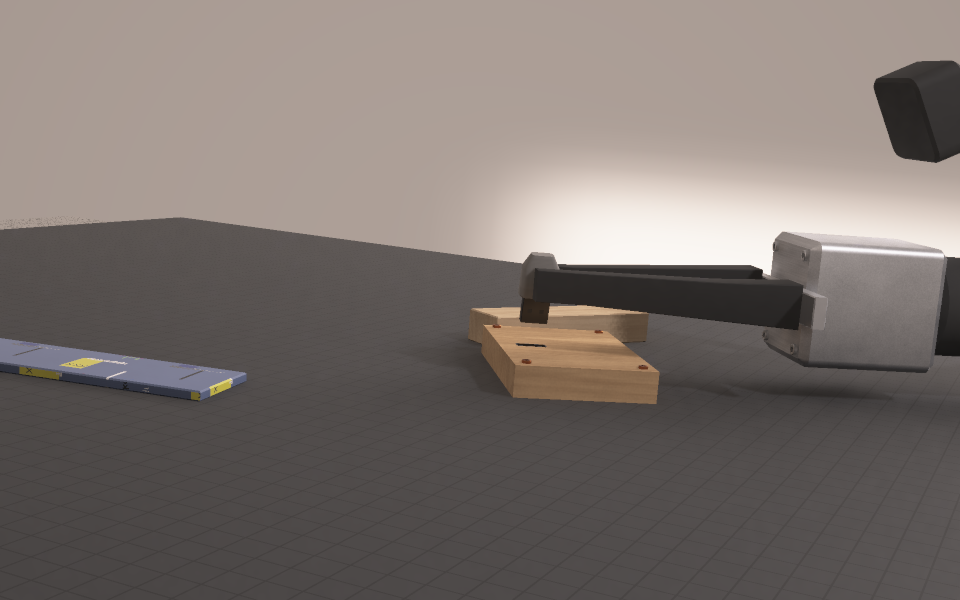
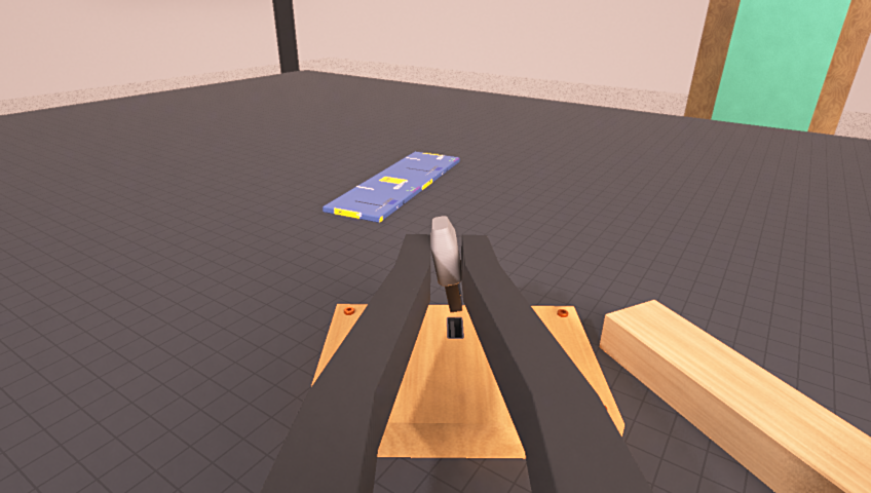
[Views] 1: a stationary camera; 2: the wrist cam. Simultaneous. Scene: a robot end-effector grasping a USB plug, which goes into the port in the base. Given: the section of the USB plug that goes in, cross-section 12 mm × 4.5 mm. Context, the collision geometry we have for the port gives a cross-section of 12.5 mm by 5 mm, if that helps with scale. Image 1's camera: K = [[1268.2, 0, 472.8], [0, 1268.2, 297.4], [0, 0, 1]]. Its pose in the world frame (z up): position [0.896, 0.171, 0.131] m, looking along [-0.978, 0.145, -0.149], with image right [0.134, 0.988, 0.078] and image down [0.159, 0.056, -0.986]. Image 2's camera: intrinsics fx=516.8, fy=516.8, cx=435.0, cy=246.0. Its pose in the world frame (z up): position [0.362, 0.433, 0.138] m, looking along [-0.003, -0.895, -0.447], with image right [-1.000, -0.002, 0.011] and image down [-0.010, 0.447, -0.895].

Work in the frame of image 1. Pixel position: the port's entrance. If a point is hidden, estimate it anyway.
x=531, y=345
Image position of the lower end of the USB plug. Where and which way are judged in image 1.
x=533, y=321
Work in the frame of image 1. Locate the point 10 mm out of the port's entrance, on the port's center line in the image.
x=533, y=323
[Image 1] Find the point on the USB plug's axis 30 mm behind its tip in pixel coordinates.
x=542, y=257
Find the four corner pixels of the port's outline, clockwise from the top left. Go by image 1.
x=516, y=343, x=543, y=344, x=545, y=347, x=518, y=345
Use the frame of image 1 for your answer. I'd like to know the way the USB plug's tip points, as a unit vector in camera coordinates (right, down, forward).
[-0.12, 0.94, 0.33]
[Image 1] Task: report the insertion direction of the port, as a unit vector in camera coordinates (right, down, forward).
[-0.08, 0.99, 0.15]
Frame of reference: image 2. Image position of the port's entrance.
x=455, y=327
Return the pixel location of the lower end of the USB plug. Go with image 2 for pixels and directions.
x=455, y=302
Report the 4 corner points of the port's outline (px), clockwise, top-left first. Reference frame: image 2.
x=447, y=317, x=461, y=317, x=462, y=338, x=448, y=337
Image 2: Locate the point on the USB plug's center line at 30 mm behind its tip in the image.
x=440, y=226
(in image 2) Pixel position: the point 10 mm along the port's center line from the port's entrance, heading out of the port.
x=455, y=304
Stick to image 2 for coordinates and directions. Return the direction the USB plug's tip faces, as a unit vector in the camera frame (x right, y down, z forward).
[0.18, 0.87, 0.45]
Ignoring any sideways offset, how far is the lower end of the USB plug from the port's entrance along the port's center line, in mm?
10.6 mm
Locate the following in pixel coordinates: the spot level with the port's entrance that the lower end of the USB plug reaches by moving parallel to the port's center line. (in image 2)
x=455, y=327
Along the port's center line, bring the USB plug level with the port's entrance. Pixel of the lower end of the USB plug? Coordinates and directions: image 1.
x=531, y=345
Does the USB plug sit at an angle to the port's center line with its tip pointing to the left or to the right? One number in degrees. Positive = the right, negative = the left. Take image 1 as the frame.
-3
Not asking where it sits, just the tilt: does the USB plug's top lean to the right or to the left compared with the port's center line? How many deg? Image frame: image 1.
Right, 3°
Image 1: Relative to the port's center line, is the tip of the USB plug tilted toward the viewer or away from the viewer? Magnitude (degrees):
Away, 11°
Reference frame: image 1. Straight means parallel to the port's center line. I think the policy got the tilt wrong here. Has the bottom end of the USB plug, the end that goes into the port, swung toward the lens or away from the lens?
away
